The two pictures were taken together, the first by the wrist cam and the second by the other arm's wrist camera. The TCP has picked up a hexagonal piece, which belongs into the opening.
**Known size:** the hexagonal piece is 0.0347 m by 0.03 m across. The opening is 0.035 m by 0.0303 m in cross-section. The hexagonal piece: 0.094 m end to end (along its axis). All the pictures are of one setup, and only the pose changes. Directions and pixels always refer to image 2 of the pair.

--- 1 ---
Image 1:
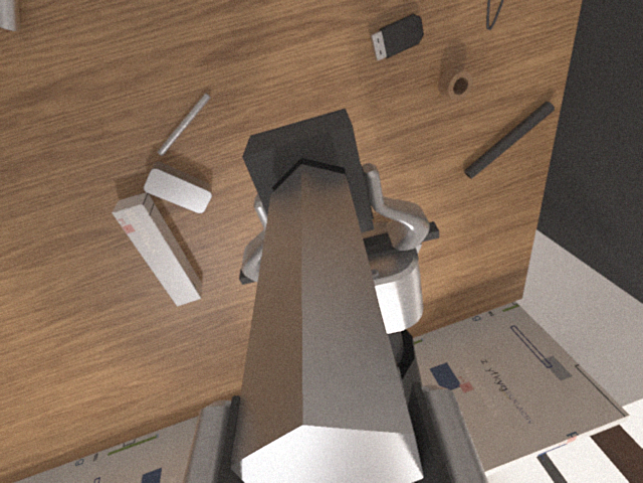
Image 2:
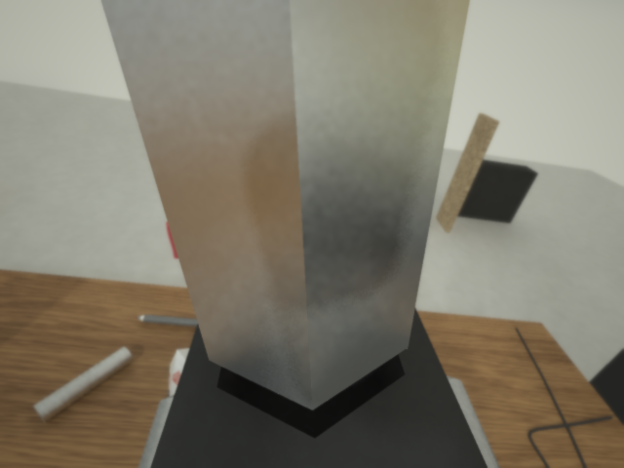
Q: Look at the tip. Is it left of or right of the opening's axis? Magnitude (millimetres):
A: 0 mm
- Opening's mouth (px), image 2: (309, 337)
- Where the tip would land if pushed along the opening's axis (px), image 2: (308, 337)
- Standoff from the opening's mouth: 6 mm

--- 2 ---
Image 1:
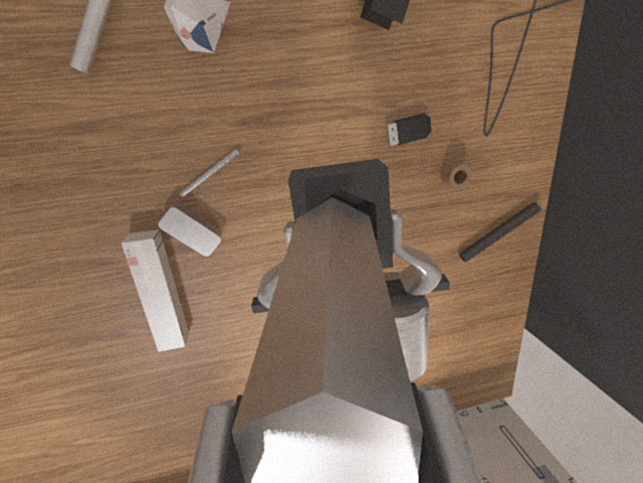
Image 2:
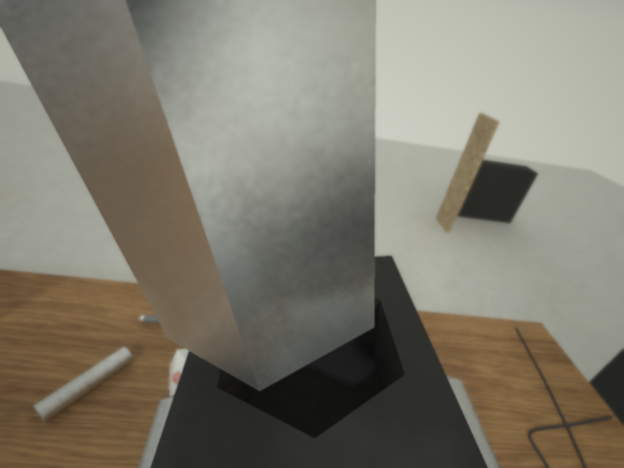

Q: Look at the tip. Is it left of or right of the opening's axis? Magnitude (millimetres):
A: Left, 5 mm
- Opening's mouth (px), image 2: (309, 337)
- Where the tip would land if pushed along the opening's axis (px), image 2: (281, 338)
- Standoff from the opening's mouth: 12 mm

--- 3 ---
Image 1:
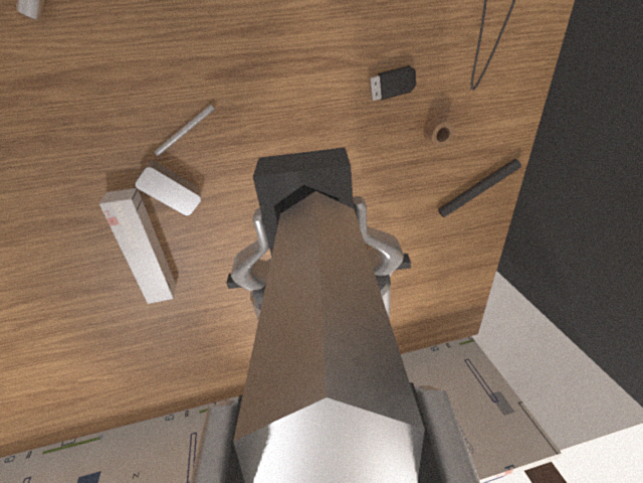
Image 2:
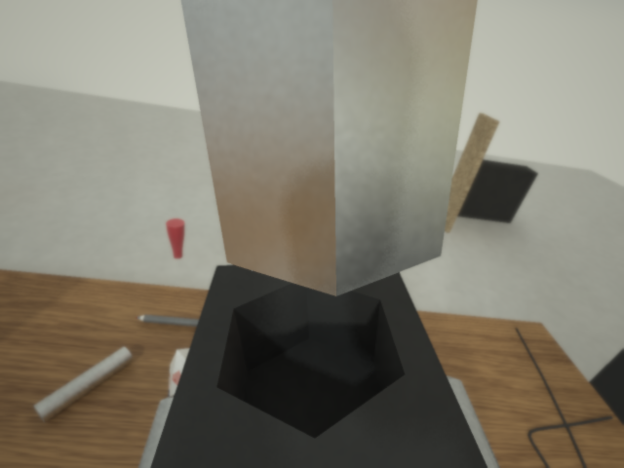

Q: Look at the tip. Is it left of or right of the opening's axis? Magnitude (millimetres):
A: Right, 4 mm
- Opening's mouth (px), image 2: (309, 337)
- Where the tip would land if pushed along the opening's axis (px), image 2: (330, 317)
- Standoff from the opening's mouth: 19 mm

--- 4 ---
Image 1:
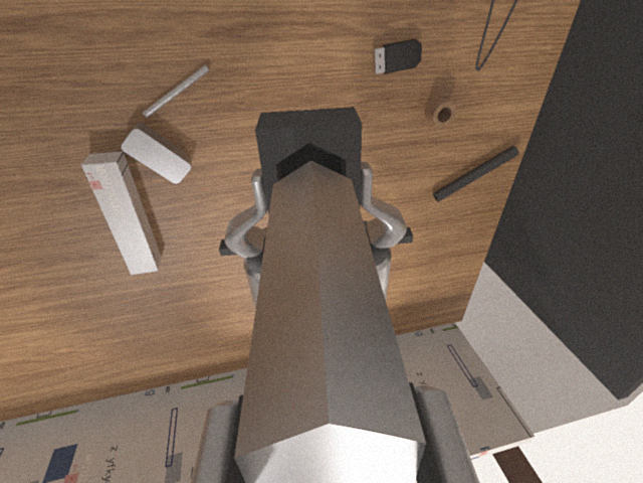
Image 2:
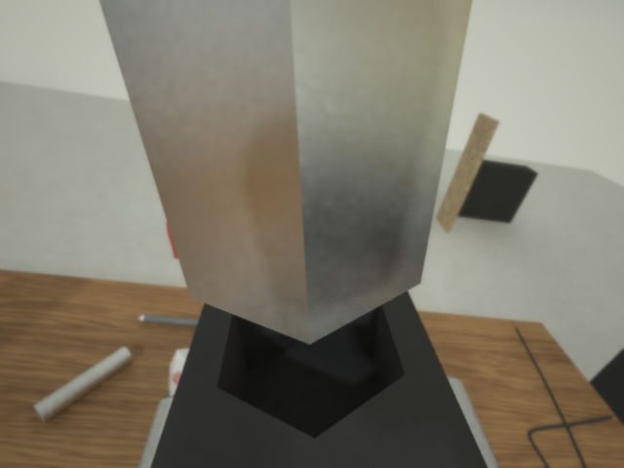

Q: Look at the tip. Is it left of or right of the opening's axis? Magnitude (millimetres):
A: 0 mm
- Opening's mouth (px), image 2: (309, 337)
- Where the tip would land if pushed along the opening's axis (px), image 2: (309, 337)
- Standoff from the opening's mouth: 19 mm

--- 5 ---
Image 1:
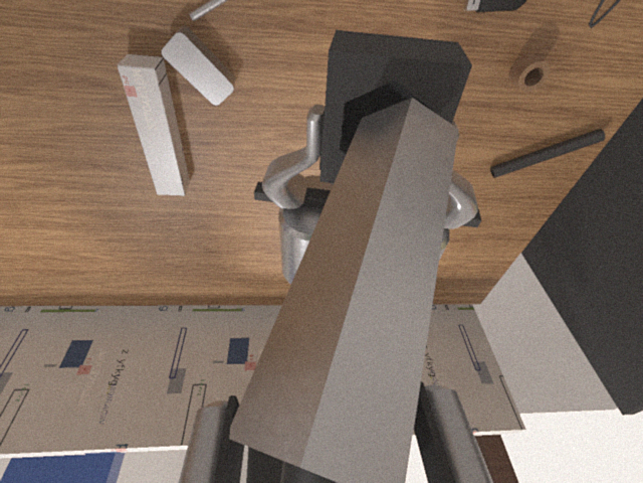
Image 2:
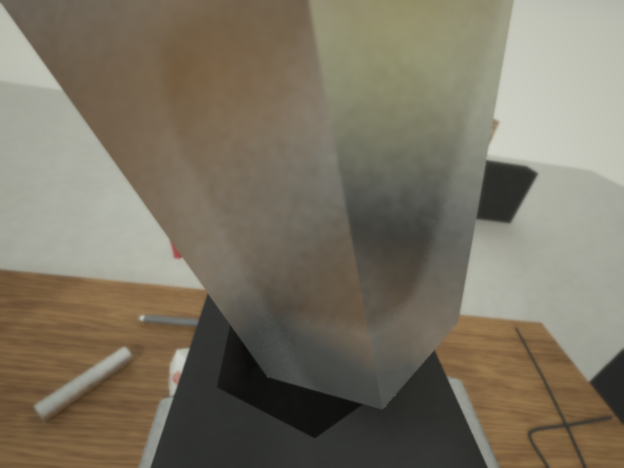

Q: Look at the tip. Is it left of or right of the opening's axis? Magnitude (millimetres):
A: Right, 7 mm
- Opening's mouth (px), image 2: (309, 337)
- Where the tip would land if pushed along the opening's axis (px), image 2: (346, 335)
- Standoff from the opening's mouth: 8 mm

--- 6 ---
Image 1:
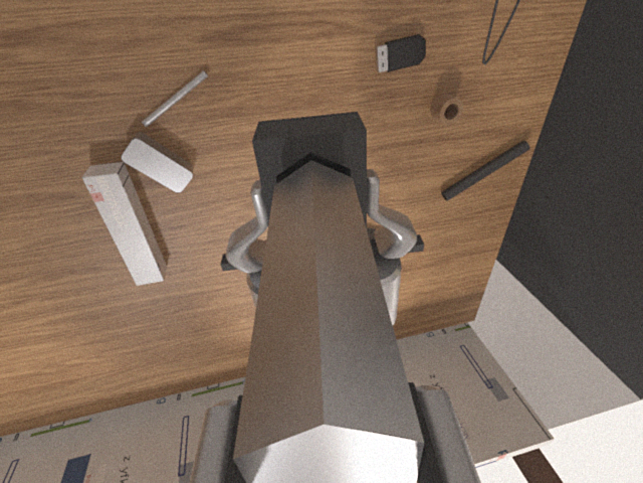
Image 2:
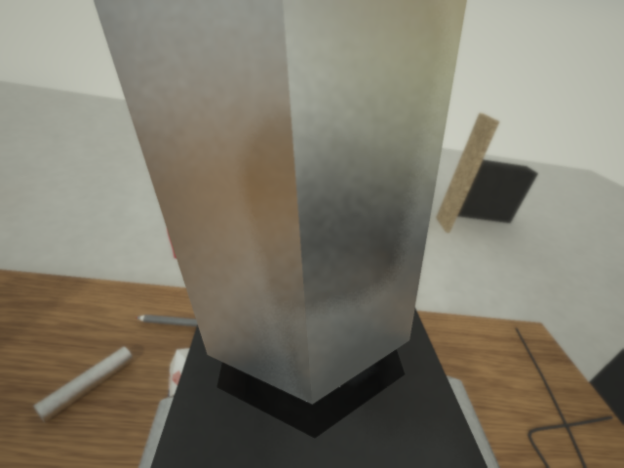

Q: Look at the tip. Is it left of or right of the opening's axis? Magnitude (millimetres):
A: 0 mm
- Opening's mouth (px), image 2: (309, 337)
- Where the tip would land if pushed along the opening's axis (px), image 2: (308, 337)
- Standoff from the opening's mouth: 8 mm
